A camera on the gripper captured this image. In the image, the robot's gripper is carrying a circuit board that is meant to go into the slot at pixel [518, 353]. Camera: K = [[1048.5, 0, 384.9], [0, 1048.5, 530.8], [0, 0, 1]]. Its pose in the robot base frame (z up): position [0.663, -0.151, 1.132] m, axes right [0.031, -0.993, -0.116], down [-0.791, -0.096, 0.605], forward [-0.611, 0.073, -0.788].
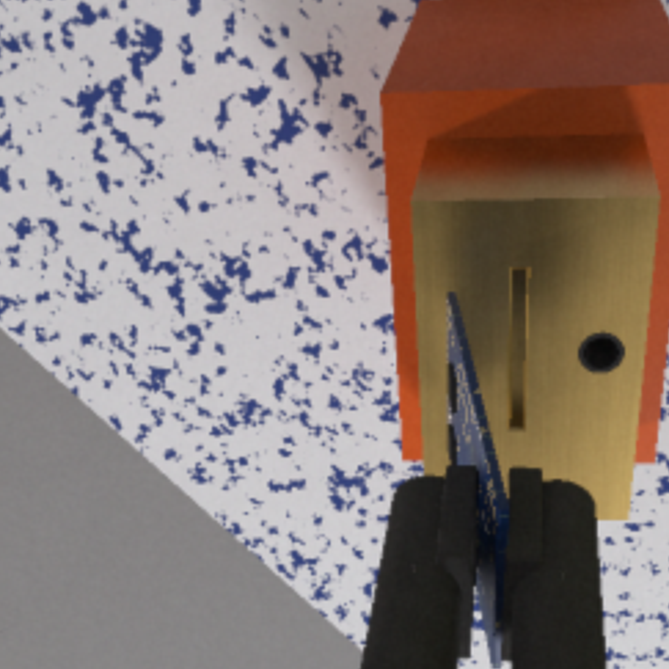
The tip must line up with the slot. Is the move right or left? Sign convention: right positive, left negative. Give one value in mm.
+13.2

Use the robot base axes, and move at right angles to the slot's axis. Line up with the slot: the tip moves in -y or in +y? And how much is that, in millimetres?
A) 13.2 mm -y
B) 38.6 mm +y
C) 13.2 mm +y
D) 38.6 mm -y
A

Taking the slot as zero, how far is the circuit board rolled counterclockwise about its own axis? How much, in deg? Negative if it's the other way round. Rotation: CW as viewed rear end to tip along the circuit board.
-1

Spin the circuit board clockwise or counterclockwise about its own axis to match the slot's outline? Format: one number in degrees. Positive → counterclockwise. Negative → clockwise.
+1

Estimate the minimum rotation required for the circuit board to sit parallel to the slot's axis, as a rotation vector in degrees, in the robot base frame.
[-11, 3, 0]

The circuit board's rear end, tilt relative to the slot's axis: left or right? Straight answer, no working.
Right

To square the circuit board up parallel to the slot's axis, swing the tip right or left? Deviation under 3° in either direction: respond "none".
Right

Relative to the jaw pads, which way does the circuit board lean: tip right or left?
Left

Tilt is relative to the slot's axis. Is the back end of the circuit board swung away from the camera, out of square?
Yes

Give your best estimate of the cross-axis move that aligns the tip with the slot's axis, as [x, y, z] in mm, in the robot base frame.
[0.8, -13.2, 0.0]

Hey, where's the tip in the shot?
(450, 369)

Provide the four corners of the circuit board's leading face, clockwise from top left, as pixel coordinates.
(446, 291), (455, 291), (454, 439), (447, 440)

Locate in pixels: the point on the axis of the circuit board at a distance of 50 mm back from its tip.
(487, 535)

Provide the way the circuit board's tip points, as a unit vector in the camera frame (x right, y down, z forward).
[-0.07, -0.66, 0.75]

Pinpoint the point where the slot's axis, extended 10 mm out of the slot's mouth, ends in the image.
(517, 377)

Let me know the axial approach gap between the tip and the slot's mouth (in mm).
8.0 mm

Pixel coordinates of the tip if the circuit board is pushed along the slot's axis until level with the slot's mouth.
(453, 351)

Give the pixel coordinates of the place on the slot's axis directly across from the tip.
(517, 371)

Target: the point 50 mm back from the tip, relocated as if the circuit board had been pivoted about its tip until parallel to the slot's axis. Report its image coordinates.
(430, 518)

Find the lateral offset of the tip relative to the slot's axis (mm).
13.2 mm
